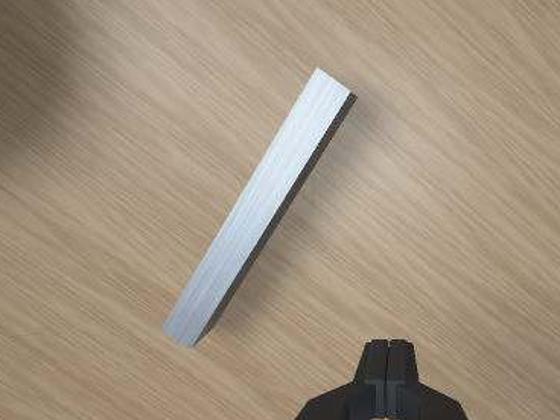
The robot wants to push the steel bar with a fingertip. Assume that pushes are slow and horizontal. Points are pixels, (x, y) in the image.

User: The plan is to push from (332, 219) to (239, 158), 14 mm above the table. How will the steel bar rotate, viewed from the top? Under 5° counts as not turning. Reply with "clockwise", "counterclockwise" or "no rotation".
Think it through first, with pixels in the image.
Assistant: In the image, it goes mostly left.
The center of mass is at (258, 214).
The push's line passes above the center of mass.
Pushing left, above the center of mass, turns it counterclockwise.
Answer: counterclockwise
